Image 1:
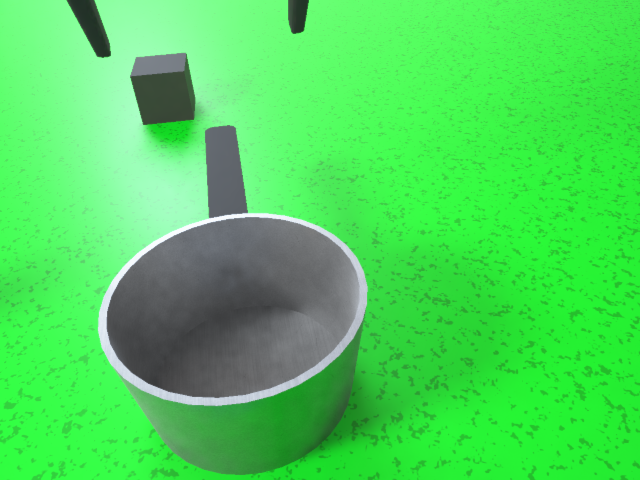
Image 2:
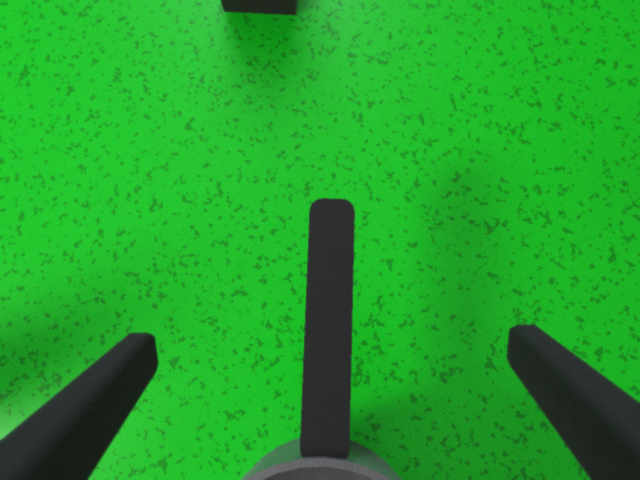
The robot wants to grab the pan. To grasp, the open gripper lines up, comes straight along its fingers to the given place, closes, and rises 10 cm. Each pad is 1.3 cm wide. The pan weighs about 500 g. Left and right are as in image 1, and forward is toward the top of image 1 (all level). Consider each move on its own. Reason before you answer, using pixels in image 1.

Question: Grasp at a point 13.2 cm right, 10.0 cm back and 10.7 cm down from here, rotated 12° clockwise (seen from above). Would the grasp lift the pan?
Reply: Open fingertips: (372, 313) and (559, 303)
Their height above the table: 3.8 cm
Way in: a finger hits the pan at (364, 301).
Answer: No

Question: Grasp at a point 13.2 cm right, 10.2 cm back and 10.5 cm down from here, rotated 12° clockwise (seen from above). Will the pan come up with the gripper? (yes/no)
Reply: Open fingertips: (371, 312) and (560, 301)
Their height above the table: 4.1 cm
Way in: a finger hits the pan at (365, 300).
Answer: no
